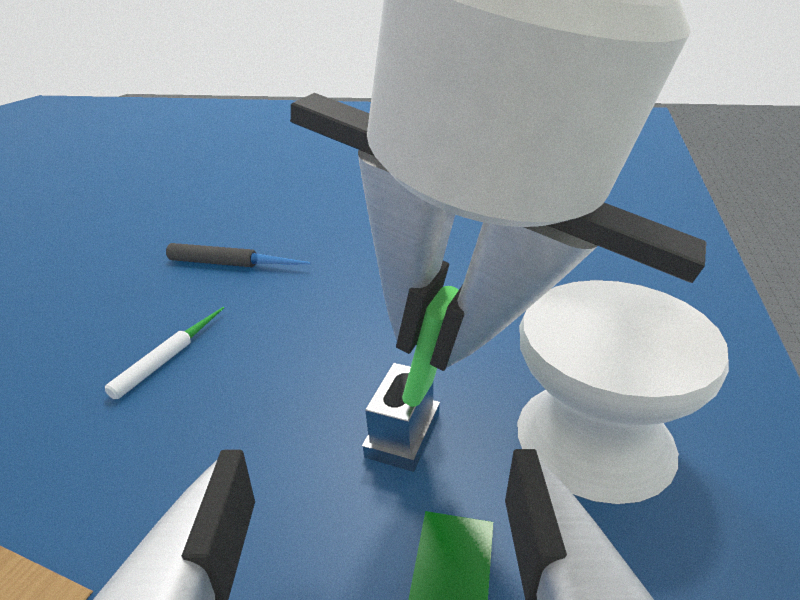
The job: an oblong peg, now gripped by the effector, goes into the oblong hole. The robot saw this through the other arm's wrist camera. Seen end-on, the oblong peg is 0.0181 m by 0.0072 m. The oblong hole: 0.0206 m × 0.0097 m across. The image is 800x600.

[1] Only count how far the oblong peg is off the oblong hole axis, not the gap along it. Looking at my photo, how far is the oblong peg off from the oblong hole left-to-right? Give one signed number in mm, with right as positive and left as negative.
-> +6.8 mm
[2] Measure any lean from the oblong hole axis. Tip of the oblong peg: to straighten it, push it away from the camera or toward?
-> Toward
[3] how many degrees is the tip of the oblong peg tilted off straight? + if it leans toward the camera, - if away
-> -10°
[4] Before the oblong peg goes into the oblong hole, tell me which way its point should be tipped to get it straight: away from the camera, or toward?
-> Toward
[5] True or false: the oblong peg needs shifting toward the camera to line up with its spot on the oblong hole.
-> False
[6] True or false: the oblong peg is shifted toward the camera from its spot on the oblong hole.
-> True
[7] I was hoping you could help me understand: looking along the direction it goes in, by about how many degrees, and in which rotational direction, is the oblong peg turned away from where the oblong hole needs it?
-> 5° clockwise
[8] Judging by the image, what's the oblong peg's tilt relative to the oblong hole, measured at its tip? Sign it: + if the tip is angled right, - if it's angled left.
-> -12°
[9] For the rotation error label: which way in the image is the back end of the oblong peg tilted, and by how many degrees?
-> Right, 12°
